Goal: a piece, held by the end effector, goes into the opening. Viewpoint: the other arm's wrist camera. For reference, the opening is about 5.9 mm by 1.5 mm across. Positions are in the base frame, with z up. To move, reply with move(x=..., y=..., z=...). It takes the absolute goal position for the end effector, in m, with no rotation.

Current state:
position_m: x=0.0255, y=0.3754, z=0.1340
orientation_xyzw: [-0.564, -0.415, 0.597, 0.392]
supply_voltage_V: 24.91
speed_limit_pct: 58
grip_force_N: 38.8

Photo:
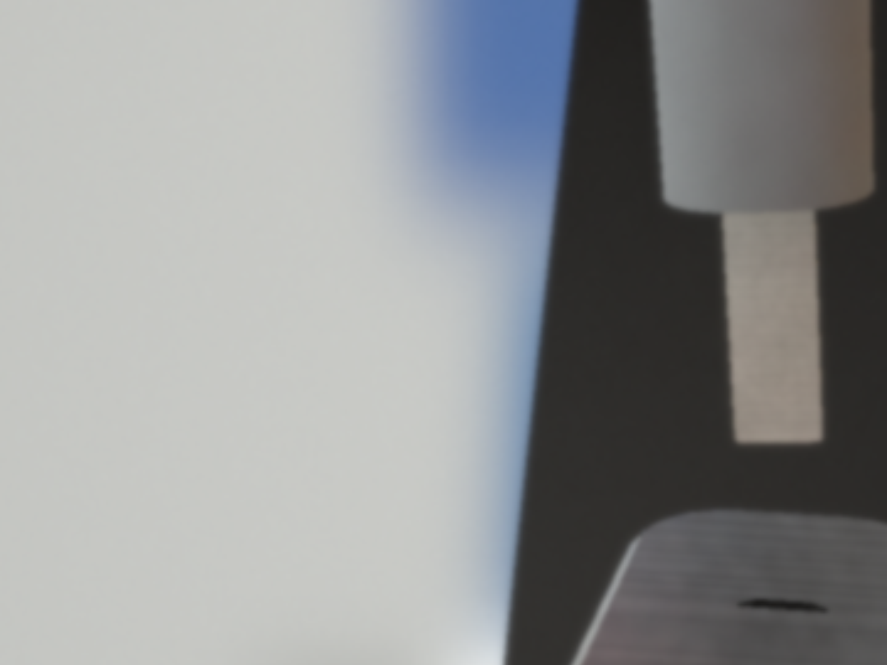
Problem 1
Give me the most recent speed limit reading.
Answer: 58%
